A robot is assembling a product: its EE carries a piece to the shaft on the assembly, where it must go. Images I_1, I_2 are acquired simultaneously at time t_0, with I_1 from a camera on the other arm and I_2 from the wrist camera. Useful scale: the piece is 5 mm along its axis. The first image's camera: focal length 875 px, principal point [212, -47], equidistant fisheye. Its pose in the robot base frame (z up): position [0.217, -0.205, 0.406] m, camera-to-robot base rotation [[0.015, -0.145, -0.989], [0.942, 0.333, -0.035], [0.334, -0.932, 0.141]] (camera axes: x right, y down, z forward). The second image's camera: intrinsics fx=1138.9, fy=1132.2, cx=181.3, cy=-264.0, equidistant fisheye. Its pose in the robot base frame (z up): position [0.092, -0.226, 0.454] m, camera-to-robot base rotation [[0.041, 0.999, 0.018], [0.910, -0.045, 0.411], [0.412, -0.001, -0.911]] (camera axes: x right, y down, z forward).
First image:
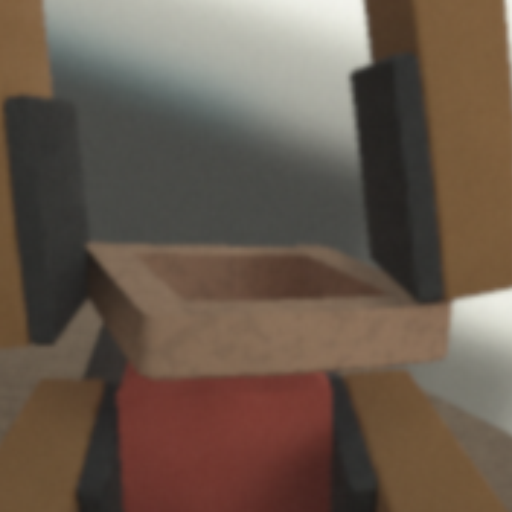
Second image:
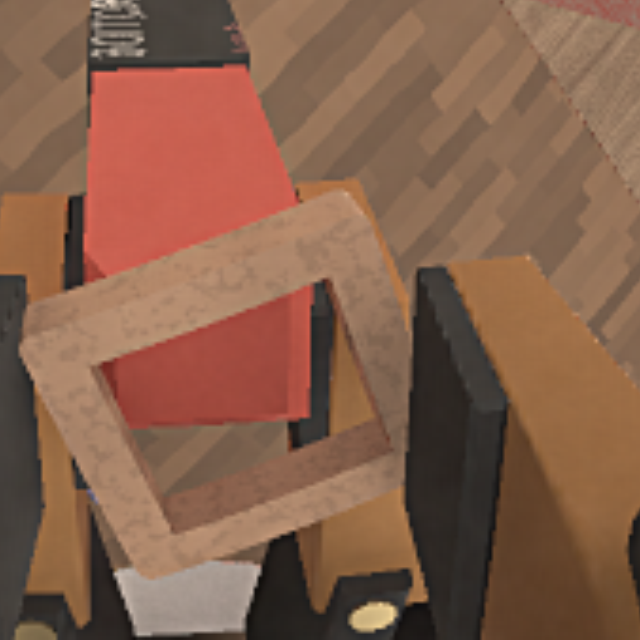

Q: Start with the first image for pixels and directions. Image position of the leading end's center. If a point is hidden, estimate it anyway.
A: [249, 328]
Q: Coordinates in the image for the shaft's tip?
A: [223, 341]
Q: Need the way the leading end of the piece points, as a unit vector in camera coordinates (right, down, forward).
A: [-0.07, 0.99, -0.15]
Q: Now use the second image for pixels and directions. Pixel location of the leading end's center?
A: [235, 380]
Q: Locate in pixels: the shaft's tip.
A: [202, 352]
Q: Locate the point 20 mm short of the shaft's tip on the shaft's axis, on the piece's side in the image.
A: [227, 514]
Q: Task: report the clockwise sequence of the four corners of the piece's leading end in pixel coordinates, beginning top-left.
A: [11, 307], [345, 182], [431, 431], [135, 544]
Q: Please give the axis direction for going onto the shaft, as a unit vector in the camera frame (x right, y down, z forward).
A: [-0.06, -0.01, 1.00]
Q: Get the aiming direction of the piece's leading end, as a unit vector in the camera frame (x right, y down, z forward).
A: [-0.16, -0.01, 0.99]
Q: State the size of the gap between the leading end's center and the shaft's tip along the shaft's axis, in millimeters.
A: 1.7
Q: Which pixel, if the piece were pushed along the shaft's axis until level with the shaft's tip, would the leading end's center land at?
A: [233, 369]
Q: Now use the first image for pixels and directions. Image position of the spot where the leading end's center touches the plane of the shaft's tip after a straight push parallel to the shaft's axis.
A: [250, 345]
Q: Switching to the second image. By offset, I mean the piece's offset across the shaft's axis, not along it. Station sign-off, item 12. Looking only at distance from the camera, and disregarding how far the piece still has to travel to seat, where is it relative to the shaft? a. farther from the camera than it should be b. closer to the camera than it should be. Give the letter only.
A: a
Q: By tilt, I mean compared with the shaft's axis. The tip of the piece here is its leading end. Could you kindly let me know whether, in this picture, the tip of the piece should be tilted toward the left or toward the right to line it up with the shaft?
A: The tip should be tilted toward the right.
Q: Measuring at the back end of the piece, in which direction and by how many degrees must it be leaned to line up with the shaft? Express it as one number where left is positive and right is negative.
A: +6°
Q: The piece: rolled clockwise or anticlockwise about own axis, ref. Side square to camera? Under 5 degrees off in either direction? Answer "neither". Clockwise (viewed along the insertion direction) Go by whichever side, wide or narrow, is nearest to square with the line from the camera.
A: neither
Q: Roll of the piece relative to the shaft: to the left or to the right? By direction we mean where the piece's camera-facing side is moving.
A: Left
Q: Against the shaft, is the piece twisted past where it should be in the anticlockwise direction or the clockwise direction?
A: anticlockwise
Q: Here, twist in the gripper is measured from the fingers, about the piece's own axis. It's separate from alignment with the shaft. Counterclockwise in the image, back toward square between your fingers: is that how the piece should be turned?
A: No
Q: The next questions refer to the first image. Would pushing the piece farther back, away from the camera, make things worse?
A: No
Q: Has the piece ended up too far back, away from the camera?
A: No
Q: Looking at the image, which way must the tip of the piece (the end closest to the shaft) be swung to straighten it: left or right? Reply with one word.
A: right
